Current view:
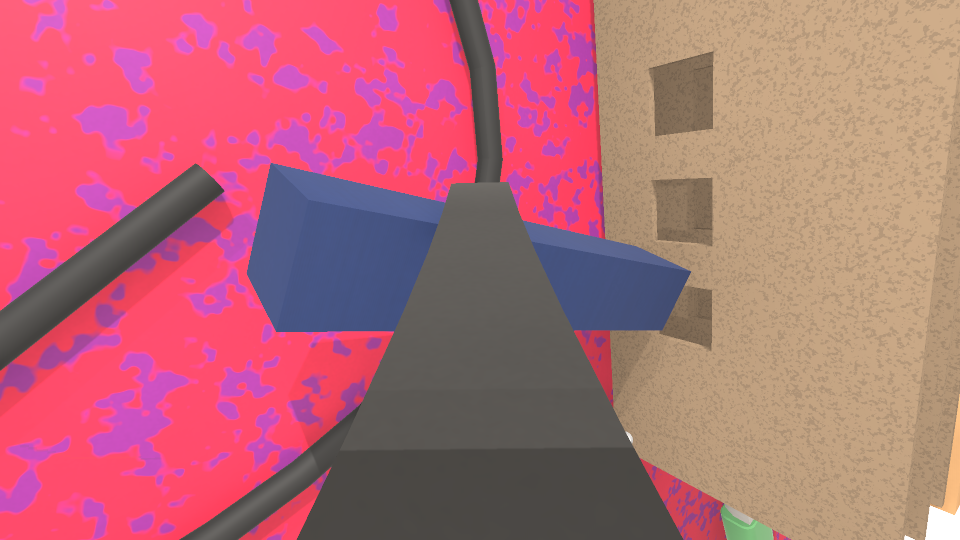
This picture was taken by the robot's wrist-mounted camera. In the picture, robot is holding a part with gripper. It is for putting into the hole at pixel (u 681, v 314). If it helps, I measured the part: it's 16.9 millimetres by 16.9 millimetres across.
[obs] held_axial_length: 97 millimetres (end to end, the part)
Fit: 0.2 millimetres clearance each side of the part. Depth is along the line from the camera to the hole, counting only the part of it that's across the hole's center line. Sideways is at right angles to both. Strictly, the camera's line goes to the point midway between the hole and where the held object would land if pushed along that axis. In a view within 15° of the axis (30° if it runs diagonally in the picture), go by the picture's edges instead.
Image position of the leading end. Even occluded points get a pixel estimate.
(648, 287)
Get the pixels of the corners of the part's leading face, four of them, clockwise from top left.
(636, 246), (691, 271), (662, 330), (611, 300)
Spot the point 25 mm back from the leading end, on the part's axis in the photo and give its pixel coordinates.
(594, 280)
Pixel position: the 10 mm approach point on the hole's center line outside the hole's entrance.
(660, 324)
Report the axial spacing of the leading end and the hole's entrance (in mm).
10
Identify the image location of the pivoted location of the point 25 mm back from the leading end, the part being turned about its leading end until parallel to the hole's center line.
(584, 312)
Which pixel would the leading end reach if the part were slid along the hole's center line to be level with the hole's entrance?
(671, 278)
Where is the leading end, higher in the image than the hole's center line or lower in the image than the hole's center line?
Higher
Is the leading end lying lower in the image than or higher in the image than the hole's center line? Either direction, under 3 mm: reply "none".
Higher
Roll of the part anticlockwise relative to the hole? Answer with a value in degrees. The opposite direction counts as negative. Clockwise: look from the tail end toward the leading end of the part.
-17.6
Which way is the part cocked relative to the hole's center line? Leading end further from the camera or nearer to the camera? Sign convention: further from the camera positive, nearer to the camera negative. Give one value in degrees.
14.5
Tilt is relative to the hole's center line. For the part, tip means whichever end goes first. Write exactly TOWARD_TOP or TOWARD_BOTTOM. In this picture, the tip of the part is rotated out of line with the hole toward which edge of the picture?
TOWARD_BOTTOM
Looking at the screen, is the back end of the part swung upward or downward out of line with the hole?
upward
